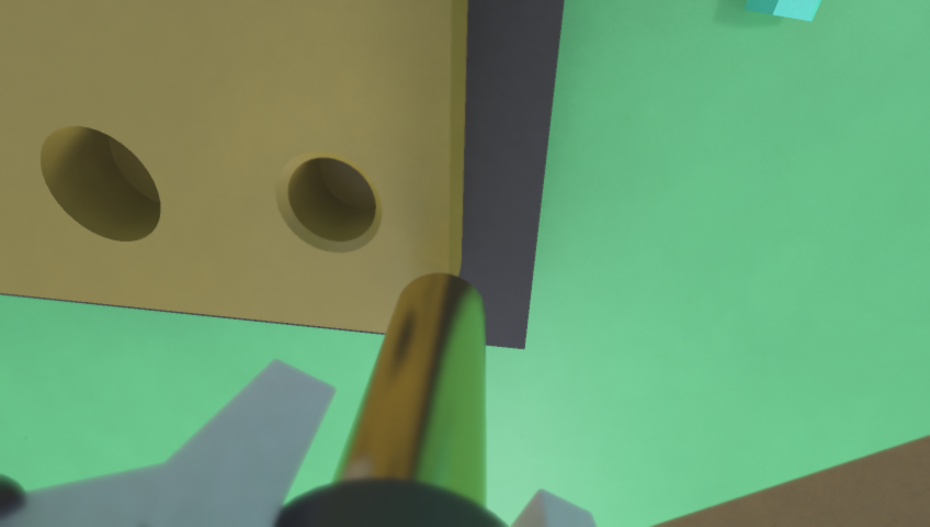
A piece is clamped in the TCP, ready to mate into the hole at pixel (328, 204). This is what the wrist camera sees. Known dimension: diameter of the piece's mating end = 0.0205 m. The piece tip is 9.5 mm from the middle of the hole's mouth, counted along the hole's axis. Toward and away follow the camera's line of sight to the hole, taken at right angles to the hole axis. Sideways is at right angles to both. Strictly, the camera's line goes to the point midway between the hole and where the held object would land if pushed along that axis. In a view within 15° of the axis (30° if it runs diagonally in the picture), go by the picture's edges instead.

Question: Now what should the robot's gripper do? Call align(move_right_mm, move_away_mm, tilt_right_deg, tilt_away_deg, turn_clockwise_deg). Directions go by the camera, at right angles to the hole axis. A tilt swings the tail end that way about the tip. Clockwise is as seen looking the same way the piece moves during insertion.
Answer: align(-33.9, -5.7, -1, 10, 0)
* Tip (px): (440, 314)
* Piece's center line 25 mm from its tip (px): (429, 381)
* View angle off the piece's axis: 29 deg
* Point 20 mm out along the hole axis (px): (290, 246)
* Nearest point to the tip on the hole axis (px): (312, 223)
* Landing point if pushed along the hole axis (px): (447, 290)
